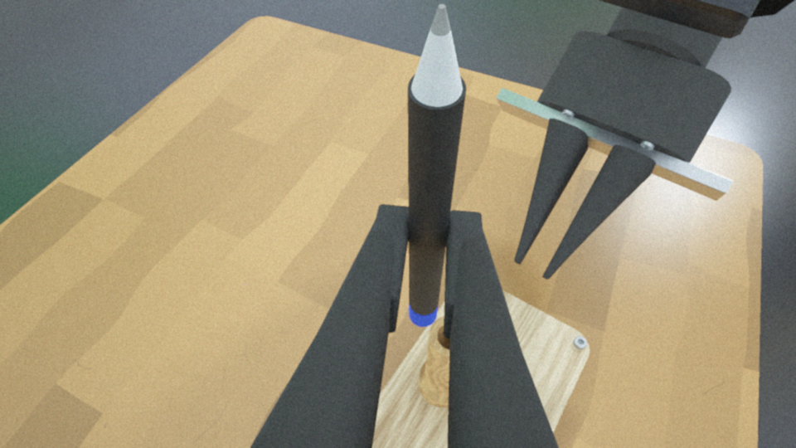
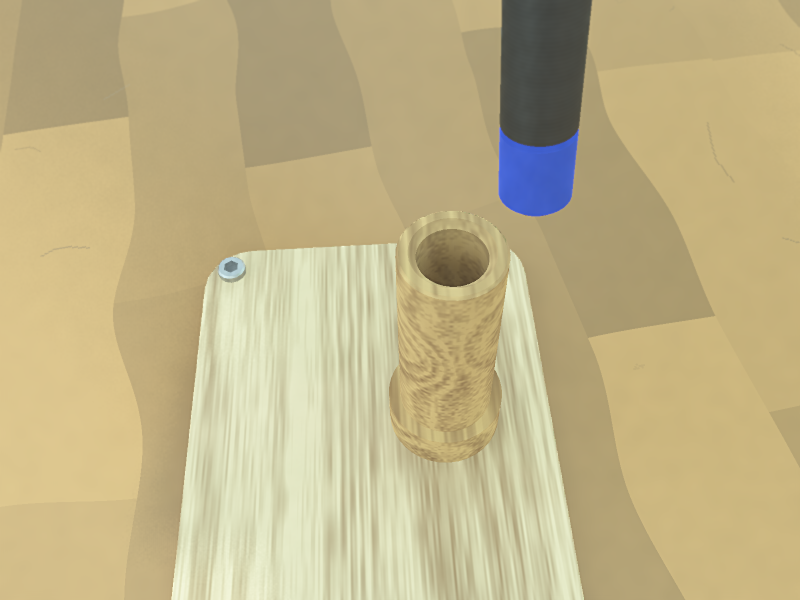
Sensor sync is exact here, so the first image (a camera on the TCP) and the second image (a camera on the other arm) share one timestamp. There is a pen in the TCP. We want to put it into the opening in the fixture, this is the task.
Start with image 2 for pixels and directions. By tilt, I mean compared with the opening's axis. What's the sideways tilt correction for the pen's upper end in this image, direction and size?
Right, 4°
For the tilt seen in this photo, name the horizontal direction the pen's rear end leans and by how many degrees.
Left, 4°
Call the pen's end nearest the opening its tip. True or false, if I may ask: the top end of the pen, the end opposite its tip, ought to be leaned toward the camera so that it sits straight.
True
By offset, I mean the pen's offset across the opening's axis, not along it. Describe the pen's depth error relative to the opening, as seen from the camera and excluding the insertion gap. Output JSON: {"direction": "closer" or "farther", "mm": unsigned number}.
{"direction": "farther", "mm": 4.6}
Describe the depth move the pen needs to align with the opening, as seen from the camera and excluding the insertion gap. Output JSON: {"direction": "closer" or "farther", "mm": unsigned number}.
{"direction": "closer", "mm": 4.6}
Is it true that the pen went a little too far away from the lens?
Yes
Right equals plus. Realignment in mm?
-10.1 mm
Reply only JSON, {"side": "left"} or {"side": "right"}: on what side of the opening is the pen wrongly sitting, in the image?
{"side": "right"}
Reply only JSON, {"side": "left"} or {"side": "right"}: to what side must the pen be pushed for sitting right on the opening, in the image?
{"side": "left"}
